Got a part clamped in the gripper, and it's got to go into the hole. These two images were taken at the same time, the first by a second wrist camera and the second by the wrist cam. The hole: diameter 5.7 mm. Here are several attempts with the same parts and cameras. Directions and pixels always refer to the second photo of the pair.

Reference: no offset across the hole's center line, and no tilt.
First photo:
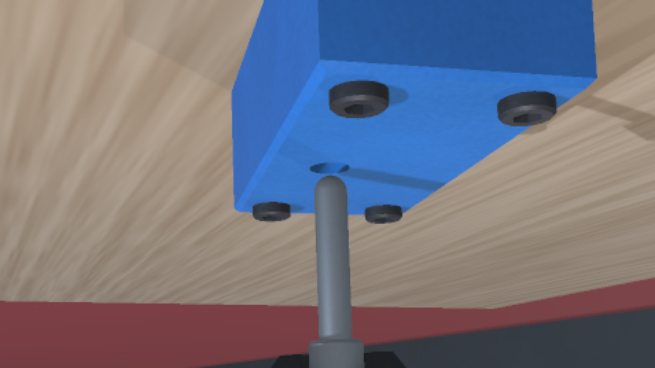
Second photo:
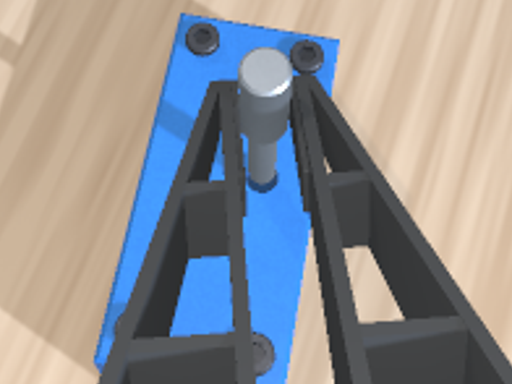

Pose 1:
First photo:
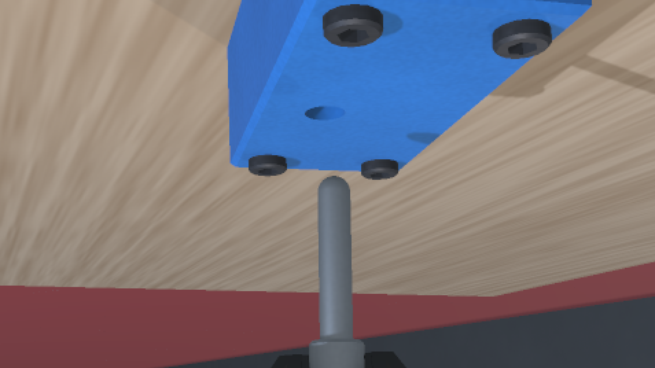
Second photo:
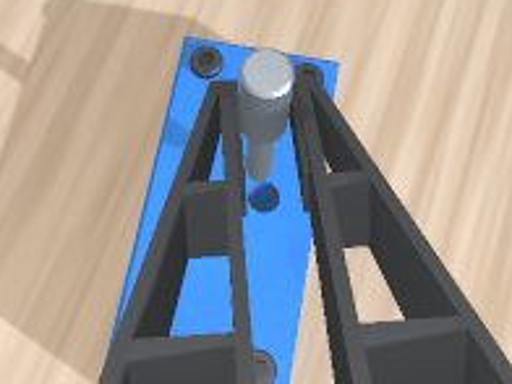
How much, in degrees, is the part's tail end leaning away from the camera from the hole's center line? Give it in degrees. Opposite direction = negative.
-1

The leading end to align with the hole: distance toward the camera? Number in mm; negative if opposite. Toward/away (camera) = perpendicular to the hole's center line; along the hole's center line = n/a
1

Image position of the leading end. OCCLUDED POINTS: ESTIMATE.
(258, 172)

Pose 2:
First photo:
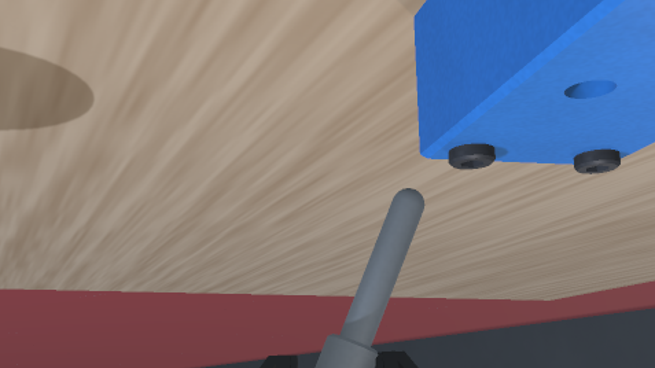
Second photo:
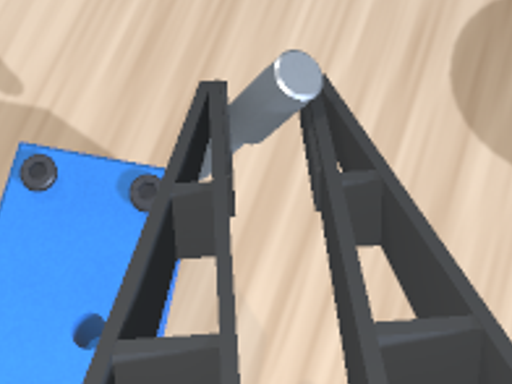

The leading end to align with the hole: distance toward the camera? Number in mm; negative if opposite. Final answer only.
18

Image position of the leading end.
(192, 171)

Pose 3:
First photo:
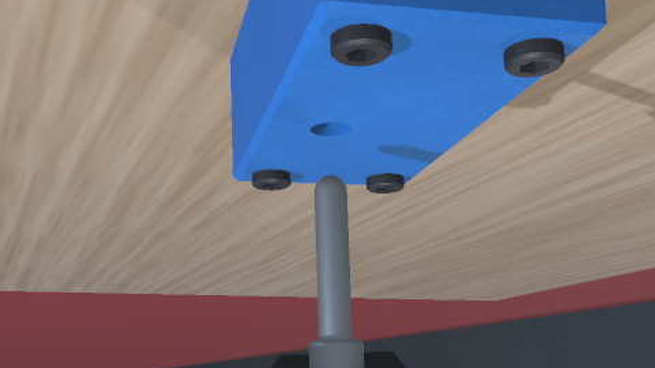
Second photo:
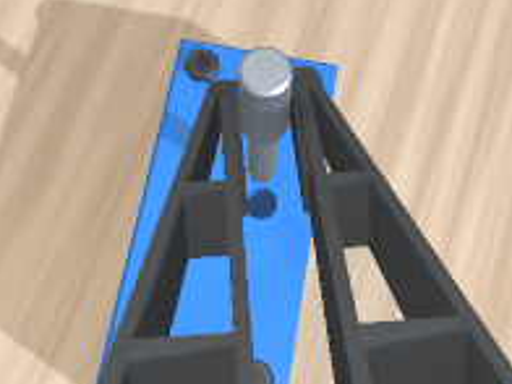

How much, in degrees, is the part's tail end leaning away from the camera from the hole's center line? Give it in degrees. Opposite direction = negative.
0

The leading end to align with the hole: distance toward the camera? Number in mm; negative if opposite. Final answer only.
3

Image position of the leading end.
(261, 174)

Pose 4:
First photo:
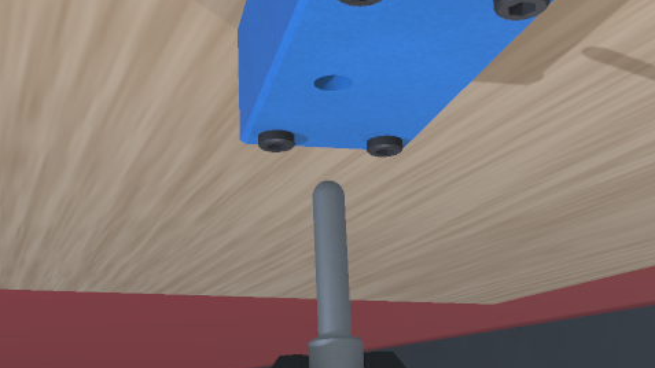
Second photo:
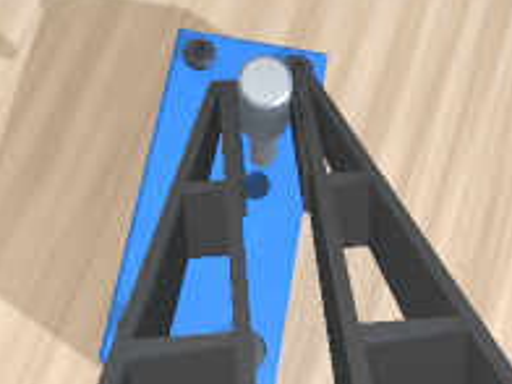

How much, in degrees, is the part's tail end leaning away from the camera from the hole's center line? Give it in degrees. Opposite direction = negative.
-5

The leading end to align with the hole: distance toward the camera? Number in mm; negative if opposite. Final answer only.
0

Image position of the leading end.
(262, 157)
